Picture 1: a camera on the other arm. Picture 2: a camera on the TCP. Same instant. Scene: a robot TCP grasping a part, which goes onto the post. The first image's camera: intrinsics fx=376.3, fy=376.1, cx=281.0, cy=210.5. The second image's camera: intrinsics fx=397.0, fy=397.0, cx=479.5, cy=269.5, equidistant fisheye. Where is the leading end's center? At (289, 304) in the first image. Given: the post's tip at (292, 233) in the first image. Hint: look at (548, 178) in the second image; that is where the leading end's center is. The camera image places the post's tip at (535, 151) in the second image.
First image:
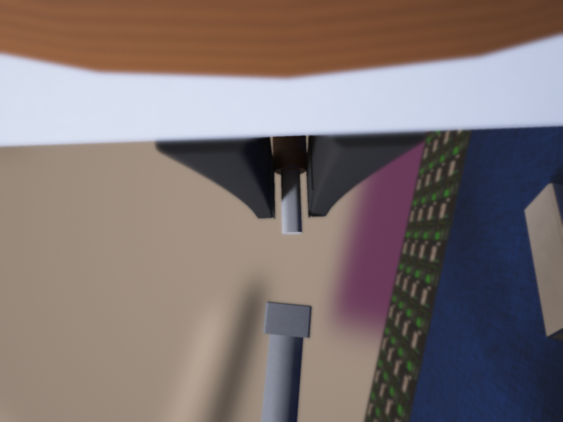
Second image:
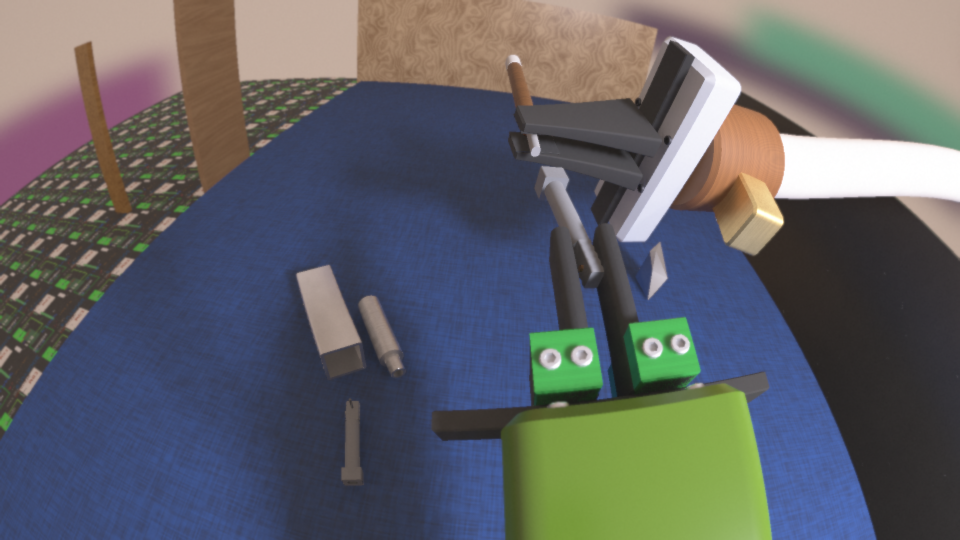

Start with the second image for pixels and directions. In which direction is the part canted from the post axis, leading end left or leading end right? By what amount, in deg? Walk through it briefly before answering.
Leading end at (548, 178)
50 mm back along its center line: (587, 264)
If it were straight, that would be at (571, 275)
The difference has a component of 18.3 px right
At about 2.91 px/mm, that's 18.3 / 2.91 = 6.3 mm
Its tail end leans asin(6.3 / 50) = 7° that way, so its leading end points left
=> 7° left

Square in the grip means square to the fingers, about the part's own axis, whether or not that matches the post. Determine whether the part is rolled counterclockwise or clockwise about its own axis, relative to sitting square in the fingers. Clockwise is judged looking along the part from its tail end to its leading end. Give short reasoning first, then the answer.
Across its leading end, its midline runs from (537, 177) to (559, 179)
Square in the fingers, that would run from (536, 180) to (560, 176)
So it's rolled about 15° clockwise
=> clockwise

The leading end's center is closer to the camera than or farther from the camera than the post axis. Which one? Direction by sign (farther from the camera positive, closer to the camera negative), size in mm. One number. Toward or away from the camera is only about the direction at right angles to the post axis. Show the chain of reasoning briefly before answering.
The second image: leading end at (548, 178), post at (535, 151)
The first image: leading end at (289, 304), post at (292, 233)
Let g be the gap along the axis, d the offset away from the second image's camera, and s the offset to the right in the second image
s ≈ 2.7 mm
In the second image it looks 12.2 mm out along the axis: 0.62 g + 0.78 d - 0.01 s = 12.2
In the first image it looks 19.4 mm out along the axis: 0.99 g - 0.07 d - 0.13 s = 19.4
Solving: g = 19.9 mm, d = -0.2 mm
=> -0.2

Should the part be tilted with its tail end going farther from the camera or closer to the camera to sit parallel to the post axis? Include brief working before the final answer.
Leading end at (548, 178)
50 mm back along its center line: (587, 264)
If it were straight, that would be at (571, 275)
The difference has a component of 5.5 px closer to the camera
At about 1.63 px/mm, that's 5.5 / 1.63 = 3.4 mm
Its tail end leans asin(3.4 / 50) = 4° that way, so its leading end points farther from the camera
=> farther

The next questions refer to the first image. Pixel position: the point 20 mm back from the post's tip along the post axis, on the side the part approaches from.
(294, 304)

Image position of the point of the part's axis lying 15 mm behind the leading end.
(284, 363)

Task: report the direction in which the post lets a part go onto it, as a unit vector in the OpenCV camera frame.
[-0.02, -0.98, 0.21]

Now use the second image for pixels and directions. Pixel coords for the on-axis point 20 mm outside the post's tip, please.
(542, 180)

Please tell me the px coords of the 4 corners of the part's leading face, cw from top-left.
(540, 165), (563, 167), (556, 190), (533, 188)

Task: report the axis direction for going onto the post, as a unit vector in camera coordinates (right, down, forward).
[-0.05, -0.81, 0.58]

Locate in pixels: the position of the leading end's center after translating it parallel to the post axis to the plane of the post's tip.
(541, 149)

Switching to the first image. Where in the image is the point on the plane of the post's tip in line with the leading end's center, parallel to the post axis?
(287, 232)
